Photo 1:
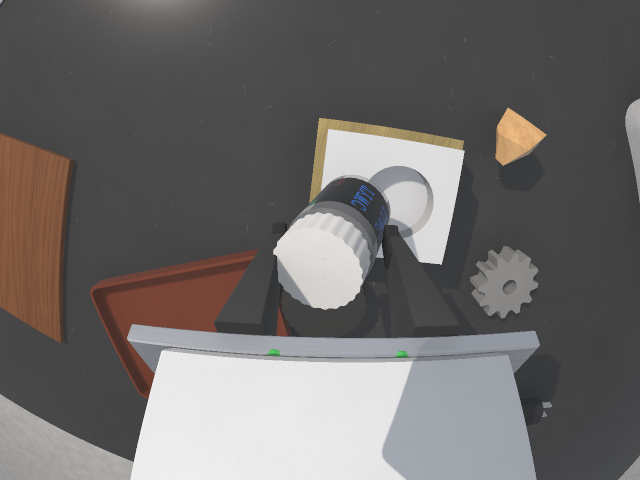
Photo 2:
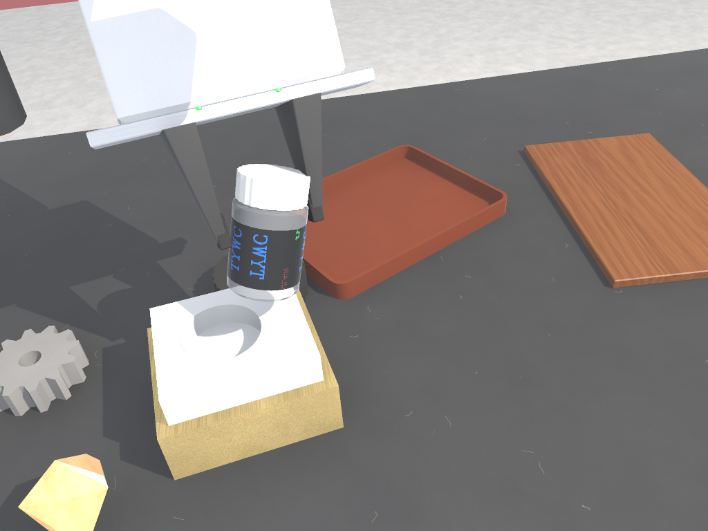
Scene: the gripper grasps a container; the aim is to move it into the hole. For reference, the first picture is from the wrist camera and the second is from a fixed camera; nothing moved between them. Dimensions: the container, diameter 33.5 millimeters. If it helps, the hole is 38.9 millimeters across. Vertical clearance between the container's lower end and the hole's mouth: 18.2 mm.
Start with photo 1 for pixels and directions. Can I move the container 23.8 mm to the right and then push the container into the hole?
No. Swing the container's back end 18 deg to the right and 10 deg toward the top of the picture, pivoting on its leading end. Then make that move, and push it straight in.
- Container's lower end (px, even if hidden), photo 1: (355,208)
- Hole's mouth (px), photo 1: (397,203)
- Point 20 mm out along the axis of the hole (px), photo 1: (406,212)
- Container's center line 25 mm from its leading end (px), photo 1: (340,231)
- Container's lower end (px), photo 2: (262,287)
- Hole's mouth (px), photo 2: (220,331)
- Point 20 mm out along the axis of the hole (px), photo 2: (211,300)
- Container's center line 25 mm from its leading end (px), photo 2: (267,237)
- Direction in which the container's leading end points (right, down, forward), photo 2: [-0.14, 0.92, 0.36]
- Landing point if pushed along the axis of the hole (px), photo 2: (268,316)
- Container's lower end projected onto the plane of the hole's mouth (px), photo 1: (352,200)
